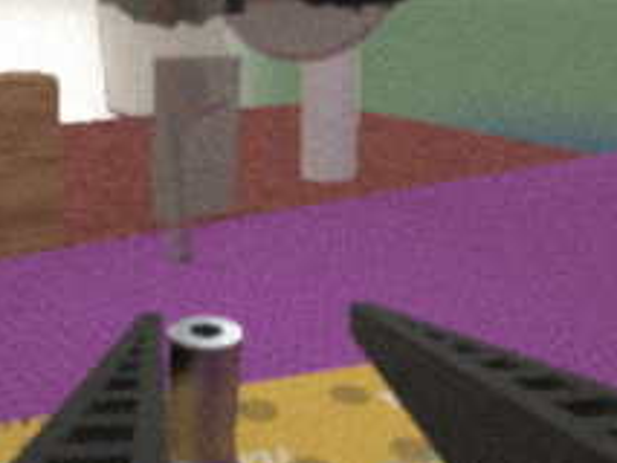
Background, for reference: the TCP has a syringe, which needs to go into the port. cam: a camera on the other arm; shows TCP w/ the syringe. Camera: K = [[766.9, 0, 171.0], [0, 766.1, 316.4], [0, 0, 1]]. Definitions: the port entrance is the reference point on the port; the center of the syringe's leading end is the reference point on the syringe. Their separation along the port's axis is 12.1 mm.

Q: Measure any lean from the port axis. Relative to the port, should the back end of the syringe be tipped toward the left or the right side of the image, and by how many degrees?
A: Toward the right side, 7 degrees
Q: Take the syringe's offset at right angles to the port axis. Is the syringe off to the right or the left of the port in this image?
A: The left
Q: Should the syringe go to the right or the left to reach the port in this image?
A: The right
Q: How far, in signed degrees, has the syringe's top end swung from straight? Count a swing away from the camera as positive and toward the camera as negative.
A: +5°
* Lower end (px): (181, 259)
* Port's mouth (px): (206, 330)
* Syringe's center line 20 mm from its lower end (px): (170, 129)
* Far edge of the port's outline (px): (206, 323)
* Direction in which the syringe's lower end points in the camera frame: [0.09, 0.95, 0.31]
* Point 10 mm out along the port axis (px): (209, 272)
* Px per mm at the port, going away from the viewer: 2.6
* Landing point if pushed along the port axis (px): (179, 330)
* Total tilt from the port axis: 9°
